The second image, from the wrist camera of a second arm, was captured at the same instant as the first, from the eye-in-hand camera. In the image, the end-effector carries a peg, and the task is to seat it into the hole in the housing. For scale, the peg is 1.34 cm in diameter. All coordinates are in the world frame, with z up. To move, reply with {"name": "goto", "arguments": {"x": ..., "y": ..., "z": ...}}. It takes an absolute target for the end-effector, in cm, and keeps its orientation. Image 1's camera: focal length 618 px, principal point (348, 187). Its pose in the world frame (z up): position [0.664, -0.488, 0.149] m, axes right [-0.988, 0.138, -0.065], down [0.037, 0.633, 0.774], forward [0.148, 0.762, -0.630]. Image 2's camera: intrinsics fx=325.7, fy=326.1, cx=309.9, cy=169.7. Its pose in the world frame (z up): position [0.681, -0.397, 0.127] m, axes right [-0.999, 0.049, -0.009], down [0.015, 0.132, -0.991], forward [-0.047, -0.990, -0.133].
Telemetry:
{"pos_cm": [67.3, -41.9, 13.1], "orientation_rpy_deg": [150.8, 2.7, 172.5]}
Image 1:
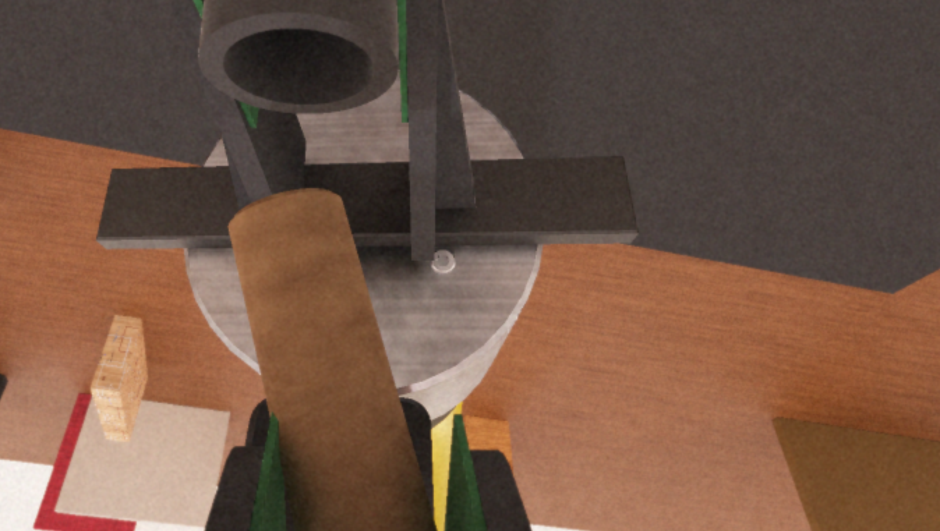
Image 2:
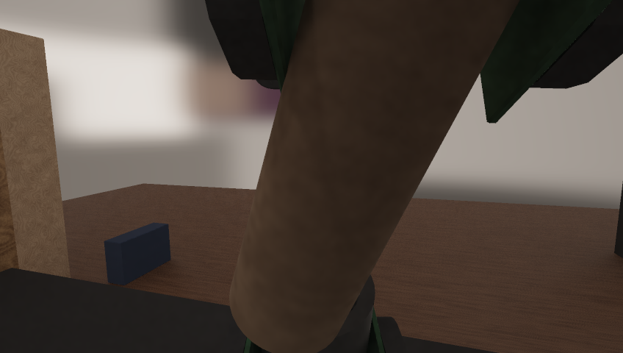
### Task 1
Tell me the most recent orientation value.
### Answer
[150.8, 2.7, 172.5]
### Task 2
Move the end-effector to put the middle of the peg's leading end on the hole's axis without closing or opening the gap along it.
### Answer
{"name": "goto", "arguments": {"x": 66.9, "y": -43.1, "z": 13.5}}
